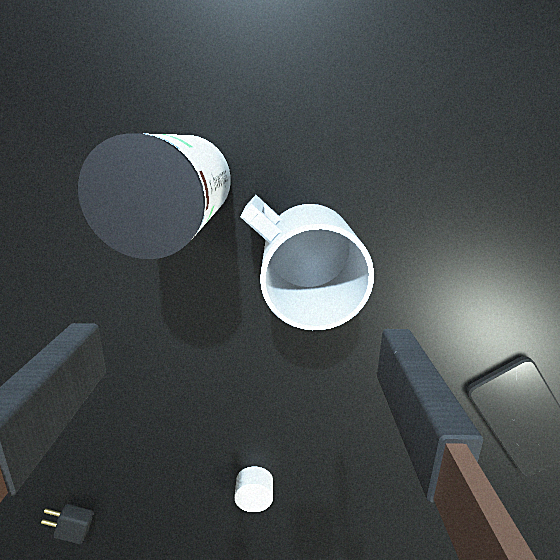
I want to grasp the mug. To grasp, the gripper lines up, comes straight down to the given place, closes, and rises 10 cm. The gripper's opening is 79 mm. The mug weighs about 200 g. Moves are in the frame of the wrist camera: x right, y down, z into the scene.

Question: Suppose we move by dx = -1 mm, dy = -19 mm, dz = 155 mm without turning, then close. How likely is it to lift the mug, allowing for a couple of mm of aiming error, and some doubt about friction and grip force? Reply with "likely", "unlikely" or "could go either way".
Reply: could go either way

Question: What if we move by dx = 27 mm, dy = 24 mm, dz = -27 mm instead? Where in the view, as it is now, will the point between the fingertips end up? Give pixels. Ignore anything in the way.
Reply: (355, 485)

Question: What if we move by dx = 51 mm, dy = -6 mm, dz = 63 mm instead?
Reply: (368, 311)

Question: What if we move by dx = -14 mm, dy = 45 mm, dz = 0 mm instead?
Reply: (193, 508)

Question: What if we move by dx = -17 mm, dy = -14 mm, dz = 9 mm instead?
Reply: (189, 300)
